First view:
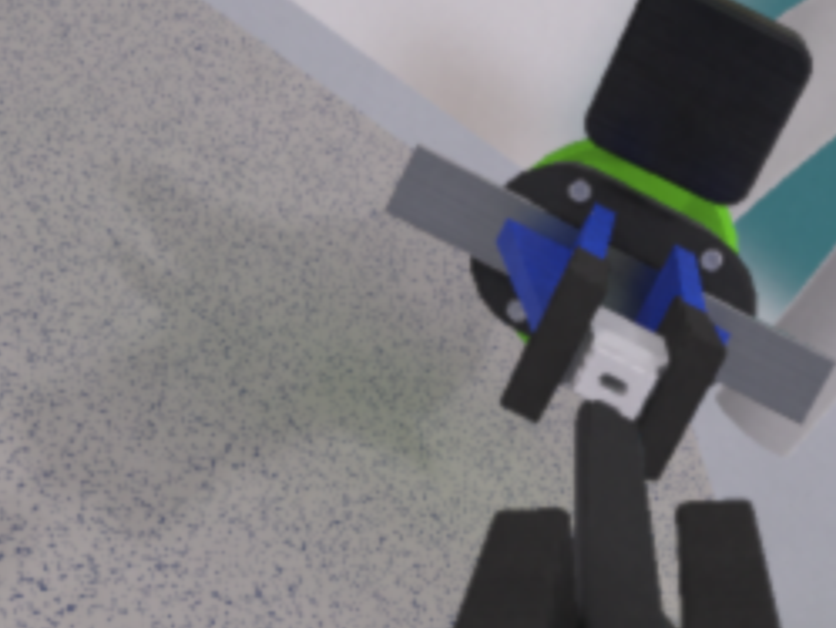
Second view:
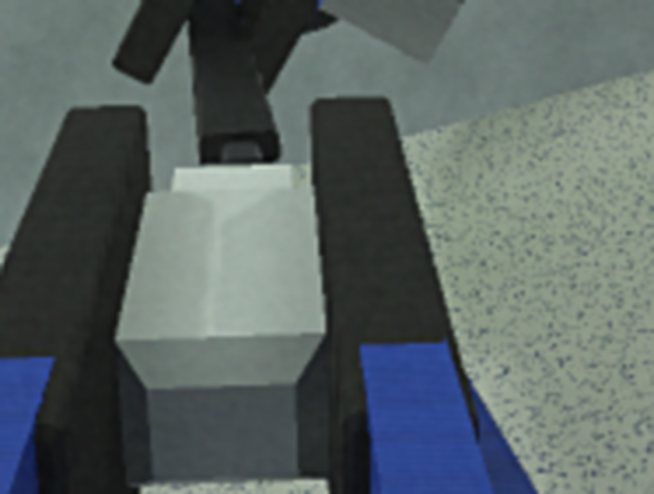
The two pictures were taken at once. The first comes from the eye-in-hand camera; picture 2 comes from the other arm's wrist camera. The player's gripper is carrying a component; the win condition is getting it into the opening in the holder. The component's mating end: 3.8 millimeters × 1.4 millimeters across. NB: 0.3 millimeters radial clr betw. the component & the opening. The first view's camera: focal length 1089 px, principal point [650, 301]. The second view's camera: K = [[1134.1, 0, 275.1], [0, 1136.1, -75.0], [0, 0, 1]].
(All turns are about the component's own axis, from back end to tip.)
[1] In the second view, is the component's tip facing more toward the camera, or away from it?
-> toward
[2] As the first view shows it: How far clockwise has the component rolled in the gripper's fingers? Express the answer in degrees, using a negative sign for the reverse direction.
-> 31
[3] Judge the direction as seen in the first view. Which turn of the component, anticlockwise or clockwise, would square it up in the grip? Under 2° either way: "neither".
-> anticlockwise
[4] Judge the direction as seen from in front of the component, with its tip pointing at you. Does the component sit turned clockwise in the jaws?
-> no
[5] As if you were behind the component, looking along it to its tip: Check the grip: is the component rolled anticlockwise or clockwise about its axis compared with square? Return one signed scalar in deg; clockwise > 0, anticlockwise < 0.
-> 31
